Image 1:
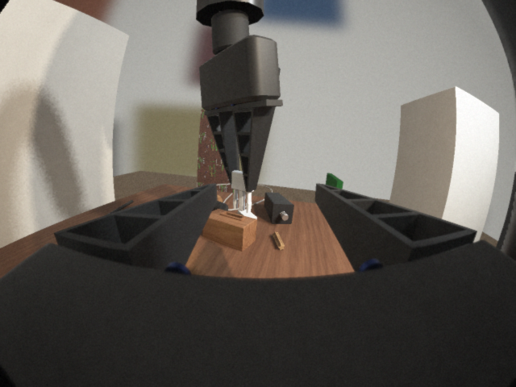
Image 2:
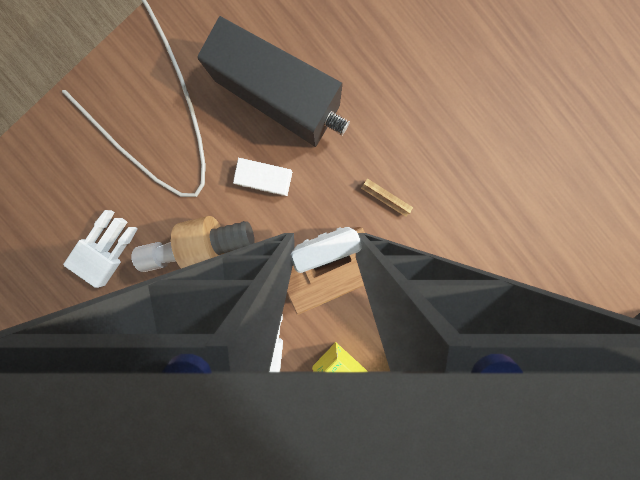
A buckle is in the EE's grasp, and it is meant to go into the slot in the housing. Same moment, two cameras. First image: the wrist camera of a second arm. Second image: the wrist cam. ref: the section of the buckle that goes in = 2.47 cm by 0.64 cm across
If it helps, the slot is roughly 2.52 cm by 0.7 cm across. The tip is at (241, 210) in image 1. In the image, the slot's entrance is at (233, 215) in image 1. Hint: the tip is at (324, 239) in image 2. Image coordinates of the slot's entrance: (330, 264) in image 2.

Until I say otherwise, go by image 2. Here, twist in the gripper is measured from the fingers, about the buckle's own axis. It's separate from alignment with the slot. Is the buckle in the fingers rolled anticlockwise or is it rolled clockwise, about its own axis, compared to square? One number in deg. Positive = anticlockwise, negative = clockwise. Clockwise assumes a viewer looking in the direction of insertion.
+20.3
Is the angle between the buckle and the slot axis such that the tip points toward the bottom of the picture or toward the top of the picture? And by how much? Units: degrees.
up, 3.1°
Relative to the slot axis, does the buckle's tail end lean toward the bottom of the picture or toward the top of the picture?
down
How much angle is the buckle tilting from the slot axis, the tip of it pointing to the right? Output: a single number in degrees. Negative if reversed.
-1.1
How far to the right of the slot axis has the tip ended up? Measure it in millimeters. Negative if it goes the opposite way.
-4
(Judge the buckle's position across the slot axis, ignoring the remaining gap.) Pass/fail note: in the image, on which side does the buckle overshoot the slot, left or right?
Left
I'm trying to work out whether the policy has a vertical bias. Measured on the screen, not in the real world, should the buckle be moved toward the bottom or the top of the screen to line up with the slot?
Bottom
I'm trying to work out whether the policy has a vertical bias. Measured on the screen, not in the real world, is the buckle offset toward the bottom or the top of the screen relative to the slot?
Top
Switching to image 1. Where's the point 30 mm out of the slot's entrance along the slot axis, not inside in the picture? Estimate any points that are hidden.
(234, 190)
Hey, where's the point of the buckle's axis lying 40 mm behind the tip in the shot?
(242, 179)
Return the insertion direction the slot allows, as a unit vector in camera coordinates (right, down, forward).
[-0.09, 0.97, 0.22]
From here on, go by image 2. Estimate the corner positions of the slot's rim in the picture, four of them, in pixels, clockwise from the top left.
(308, 267), (347, 250), (352, 261), (313, 278)
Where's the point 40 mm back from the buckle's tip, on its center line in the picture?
(325, 248)
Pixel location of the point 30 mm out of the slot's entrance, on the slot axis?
(331, 273)
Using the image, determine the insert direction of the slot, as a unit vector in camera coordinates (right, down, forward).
[0.02, -0.05, 1.00]
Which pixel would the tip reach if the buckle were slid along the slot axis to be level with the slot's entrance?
(324, 238)
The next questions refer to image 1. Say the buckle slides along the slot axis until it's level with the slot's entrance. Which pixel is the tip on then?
(241, 212)
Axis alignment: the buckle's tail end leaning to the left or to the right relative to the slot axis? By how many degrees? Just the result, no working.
left, 1.9°
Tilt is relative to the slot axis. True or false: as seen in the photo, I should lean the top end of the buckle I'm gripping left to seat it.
False
